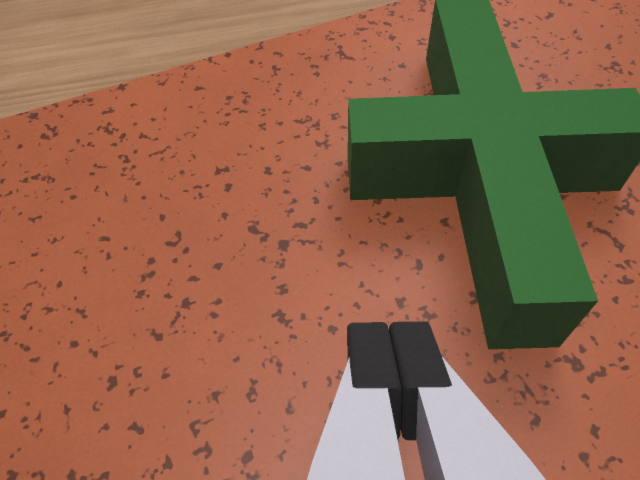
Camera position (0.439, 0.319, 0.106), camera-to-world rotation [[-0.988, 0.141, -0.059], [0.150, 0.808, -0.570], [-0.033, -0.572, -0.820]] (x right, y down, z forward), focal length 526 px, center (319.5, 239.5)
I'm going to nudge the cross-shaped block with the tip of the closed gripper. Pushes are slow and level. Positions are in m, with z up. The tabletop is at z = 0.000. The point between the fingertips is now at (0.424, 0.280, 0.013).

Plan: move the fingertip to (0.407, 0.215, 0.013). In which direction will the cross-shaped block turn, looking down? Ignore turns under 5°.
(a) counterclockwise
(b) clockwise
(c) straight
b

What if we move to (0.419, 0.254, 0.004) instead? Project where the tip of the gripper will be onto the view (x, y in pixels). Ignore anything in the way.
(380, 252)

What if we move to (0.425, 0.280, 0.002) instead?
(379, 367)

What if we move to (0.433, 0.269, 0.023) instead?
(328, 275)

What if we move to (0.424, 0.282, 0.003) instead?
(386, 372)

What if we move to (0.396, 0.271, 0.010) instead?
(509, 289)
